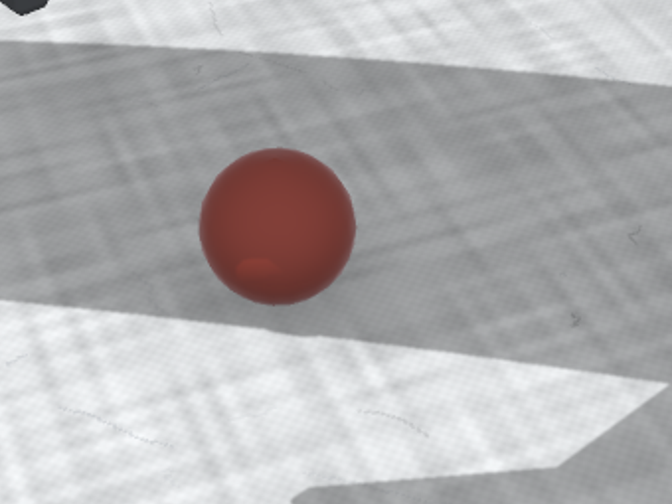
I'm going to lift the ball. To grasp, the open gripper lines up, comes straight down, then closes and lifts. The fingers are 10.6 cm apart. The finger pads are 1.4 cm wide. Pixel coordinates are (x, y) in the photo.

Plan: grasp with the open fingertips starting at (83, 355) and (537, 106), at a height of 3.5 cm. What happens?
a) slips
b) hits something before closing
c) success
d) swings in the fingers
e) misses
e
